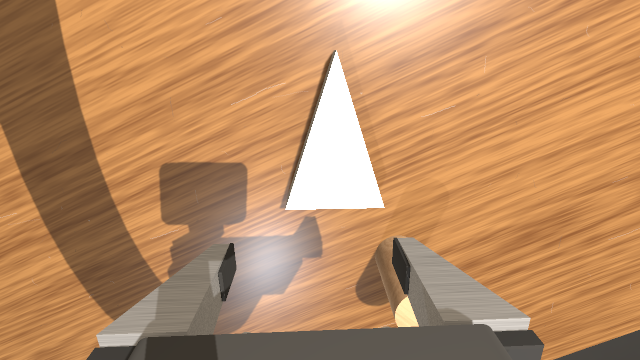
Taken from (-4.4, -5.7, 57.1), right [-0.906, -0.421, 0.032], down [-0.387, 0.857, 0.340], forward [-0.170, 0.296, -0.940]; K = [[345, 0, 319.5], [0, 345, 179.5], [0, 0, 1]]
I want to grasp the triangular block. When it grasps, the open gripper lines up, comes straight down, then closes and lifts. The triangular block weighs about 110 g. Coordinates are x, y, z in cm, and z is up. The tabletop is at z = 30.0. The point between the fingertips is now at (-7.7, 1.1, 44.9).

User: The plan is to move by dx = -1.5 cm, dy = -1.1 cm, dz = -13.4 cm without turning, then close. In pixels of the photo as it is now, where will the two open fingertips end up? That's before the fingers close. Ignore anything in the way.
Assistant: (293, 156) and (376, 154)

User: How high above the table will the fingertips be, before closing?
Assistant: 1.5 cm

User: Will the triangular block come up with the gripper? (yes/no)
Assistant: yes
